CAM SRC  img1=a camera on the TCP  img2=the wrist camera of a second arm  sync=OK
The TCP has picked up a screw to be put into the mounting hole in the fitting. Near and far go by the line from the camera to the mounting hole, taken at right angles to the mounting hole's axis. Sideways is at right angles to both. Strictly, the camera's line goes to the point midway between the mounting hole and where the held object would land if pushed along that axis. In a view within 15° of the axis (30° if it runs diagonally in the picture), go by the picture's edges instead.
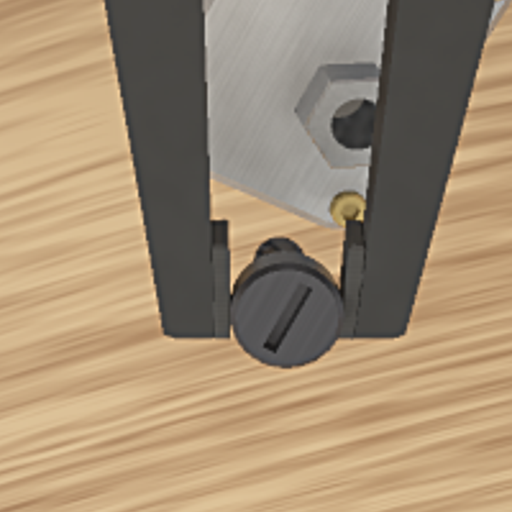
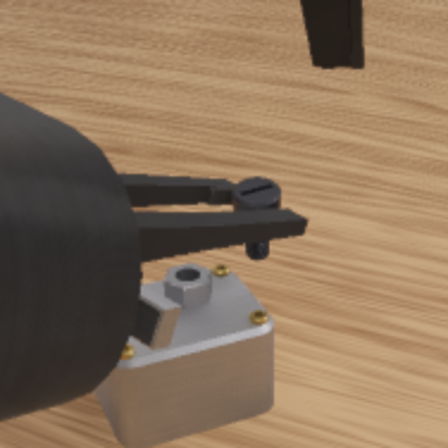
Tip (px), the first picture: (279, 259)
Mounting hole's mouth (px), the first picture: (358, 124)
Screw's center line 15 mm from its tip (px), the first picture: (283, 291)
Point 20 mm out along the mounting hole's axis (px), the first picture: (391, 177)
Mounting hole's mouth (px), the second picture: (187, 274)
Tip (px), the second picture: (257, 253)
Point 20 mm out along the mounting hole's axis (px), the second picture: (185, 219)
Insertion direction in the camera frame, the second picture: [-0.05, 0.83, 0.56]
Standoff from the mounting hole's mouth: 0.3 cm
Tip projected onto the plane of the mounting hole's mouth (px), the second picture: (257, 260)
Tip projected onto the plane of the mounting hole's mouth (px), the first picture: (276, 252)
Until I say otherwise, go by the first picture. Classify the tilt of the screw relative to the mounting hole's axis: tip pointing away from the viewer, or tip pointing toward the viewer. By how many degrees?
11.9° away
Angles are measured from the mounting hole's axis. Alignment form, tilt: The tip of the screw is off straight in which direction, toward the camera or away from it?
The tip is off straight by 11.9° away from the camera.
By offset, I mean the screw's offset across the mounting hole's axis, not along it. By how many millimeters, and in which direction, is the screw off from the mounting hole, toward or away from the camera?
14 mm away from the camera
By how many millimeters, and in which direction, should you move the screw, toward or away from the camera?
14 mm toward the camera
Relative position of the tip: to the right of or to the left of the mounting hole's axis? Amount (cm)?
2.0 cm left
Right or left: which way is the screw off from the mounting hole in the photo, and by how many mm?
Left, 20 mm
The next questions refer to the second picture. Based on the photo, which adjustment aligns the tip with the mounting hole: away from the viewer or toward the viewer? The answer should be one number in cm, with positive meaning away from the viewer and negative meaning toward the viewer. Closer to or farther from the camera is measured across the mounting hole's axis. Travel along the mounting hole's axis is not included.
-0.8
